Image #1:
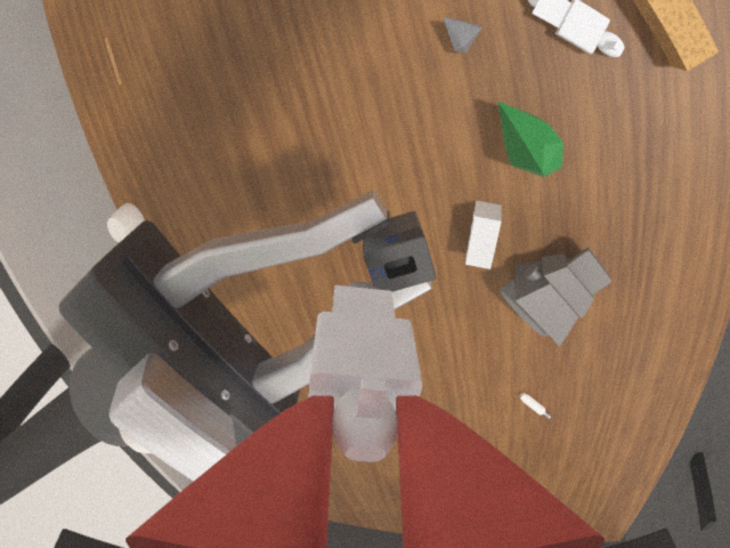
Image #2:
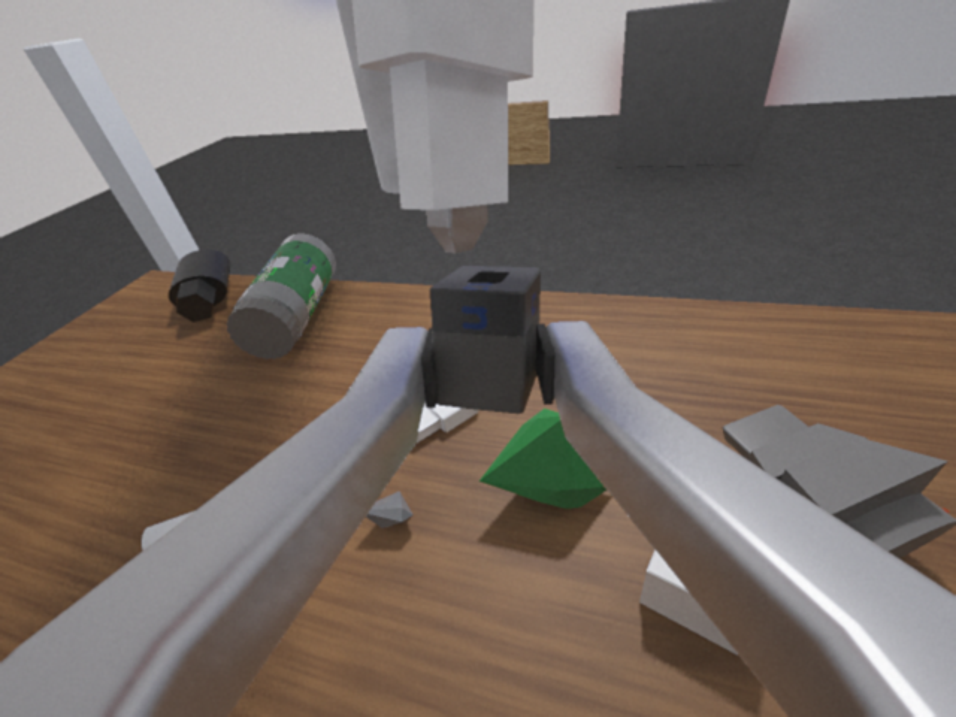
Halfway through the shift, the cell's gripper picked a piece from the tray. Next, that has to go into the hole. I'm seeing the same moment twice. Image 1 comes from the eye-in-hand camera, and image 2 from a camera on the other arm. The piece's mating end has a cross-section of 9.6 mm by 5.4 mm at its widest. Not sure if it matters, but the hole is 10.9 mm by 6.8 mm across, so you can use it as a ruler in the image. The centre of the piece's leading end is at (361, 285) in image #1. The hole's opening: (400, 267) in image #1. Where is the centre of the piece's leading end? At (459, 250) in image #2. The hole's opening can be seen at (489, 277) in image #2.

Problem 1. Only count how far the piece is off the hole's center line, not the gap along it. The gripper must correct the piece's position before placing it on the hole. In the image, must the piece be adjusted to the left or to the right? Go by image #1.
To the right
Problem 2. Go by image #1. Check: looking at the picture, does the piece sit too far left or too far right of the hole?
Too far left
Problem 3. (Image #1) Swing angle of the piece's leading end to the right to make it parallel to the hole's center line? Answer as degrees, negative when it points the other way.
-0.1
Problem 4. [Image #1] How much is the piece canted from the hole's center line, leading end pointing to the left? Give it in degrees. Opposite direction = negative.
-0.1
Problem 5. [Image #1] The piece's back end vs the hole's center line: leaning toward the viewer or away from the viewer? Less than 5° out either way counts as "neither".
neither
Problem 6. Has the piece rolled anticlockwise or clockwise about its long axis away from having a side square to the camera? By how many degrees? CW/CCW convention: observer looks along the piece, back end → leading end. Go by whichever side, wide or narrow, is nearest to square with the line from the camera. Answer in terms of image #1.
8.4° clockwise
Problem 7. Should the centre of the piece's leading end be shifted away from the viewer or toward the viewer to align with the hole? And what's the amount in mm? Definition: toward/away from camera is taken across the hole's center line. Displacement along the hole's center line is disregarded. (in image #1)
0.9 mm toward
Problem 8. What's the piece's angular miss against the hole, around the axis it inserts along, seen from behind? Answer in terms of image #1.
25.4 degrees clockwise
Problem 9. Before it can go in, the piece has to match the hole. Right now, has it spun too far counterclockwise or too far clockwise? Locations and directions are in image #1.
clockwise
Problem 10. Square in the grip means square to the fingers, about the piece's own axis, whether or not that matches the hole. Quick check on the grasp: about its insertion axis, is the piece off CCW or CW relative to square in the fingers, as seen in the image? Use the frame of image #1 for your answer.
CW
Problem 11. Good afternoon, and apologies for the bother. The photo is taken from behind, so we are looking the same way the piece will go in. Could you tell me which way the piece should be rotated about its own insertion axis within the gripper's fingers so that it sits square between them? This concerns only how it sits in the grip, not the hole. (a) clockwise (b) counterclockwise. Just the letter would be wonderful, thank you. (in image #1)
b
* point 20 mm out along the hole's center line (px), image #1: (406, 299)
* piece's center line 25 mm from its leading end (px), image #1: (362, 332)
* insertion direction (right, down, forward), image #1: [-0.02, -0.50, 0.86]
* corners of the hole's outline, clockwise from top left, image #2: (465, 282), (479, 271), (511, 271), (500, 283)
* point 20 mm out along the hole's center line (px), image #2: (487, 168)
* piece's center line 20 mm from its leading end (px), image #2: (454, 116)
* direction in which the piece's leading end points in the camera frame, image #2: [0.02, 0.93, 0.38]
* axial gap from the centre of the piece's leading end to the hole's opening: 7.3 mm
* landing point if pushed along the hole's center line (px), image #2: (460, 293)
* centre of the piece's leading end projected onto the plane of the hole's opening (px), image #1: (361, 274)
